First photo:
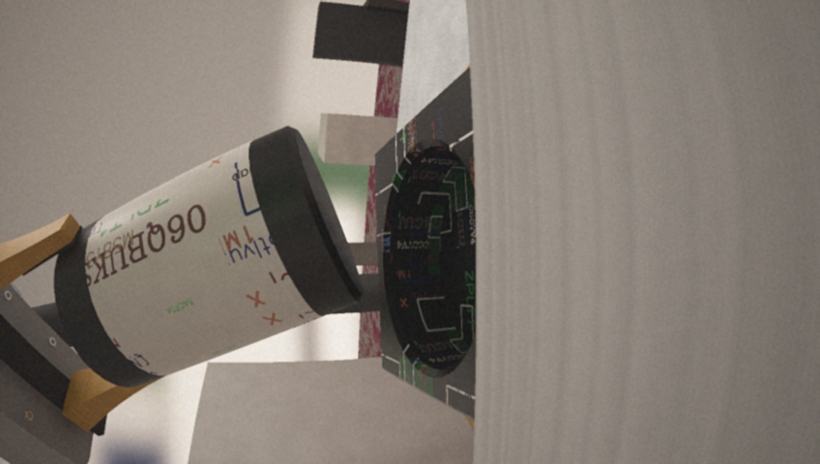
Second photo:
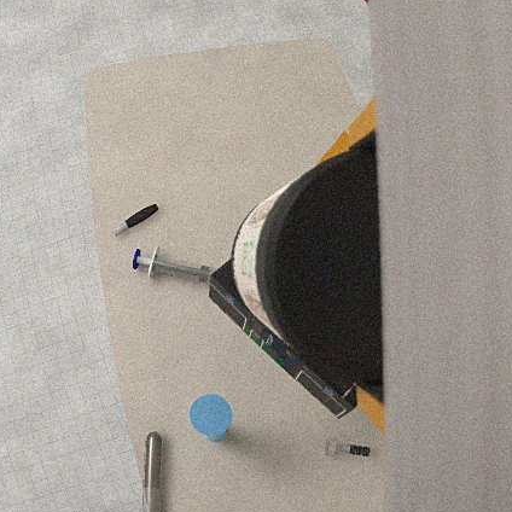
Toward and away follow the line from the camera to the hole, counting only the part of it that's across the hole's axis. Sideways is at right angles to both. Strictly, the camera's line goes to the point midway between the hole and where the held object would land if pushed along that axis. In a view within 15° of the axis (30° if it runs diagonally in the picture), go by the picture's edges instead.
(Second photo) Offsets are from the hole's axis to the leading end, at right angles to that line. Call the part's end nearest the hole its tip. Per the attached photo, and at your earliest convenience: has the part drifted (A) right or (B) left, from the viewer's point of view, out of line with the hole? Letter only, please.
B

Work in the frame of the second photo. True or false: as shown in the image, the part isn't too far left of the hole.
False

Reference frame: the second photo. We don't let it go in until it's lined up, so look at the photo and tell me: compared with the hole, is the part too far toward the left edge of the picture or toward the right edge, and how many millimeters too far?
Toward the left edge, 21.0 mm

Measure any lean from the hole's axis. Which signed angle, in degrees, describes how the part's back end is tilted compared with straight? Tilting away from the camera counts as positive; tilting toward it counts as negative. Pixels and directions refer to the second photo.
-24°

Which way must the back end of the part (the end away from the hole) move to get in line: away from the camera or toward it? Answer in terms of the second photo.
Away from the camera

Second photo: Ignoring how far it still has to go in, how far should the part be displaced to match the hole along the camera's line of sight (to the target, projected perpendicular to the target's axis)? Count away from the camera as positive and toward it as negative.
+14.2 mm

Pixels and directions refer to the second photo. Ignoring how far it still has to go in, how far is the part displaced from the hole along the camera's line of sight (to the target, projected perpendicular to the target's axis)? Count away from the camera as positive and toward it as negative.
-14.2 mm

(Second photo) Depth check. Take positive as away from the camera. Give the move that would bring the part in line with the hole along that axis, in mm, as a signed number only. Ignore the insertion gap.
+14.2

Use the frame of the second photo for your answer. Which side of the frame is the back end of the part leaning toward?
Right
